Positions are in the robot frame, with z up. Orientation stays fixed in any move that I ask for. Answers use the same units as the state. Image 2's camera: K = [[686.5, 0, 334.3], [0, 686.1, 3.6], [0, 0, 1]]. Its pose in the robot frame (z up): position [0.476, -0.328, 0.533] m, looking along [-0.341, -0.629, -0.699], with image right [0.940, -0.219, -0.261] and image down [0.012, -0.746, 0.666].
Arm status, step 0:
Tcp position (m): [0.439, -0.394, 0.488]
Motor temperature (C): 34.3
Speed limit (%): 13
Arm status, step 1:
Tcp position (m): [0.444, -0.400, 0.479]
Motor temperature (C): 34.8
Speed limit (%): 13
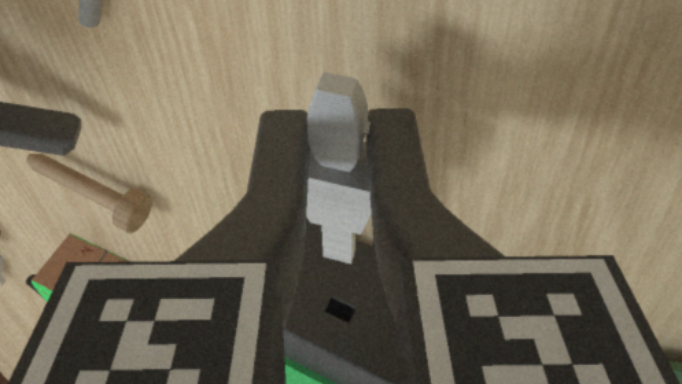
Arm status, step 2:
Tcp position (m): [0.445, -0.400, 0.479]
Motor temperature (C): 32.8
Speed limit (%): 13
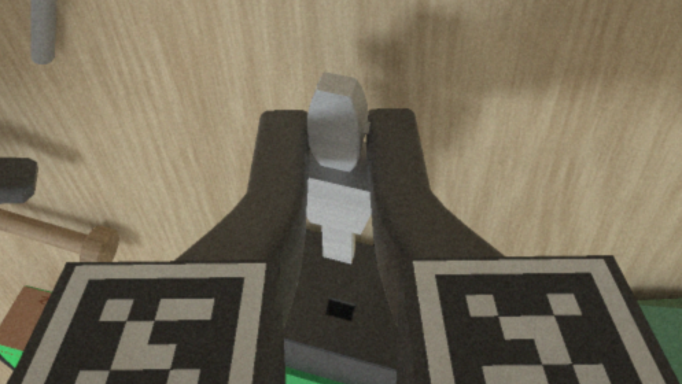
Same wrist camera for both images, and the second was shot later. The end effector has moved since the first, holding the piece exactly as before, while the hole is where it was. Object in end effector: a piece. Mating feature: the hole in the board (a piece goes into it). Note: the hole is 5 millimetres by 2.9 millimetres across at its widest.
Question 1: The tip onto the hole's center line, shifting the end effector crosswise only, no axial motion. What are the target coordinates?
[0.445, -0.400, 0.479]

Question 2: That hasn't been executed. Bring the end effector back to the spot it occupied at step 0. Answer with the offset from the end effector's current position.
[-0.006, 0.006, 0.009]

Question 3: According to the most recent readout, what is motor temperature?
32.8 C
